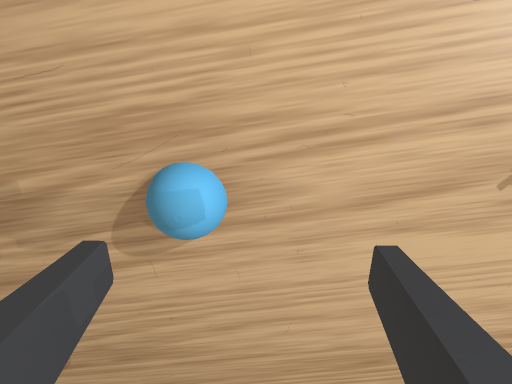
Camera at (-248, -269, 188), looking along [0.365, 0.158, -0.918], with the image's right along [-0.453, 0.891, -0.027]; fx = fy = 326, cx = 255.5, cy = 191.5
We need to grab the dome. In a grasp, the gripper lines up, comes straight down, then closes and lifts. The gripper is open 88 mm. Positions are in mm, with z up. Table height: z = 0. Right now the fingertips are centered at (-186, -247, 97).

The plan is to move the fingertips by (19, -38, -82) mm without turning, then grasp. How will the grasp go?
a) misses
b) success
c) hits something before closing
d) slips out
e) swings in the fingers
d
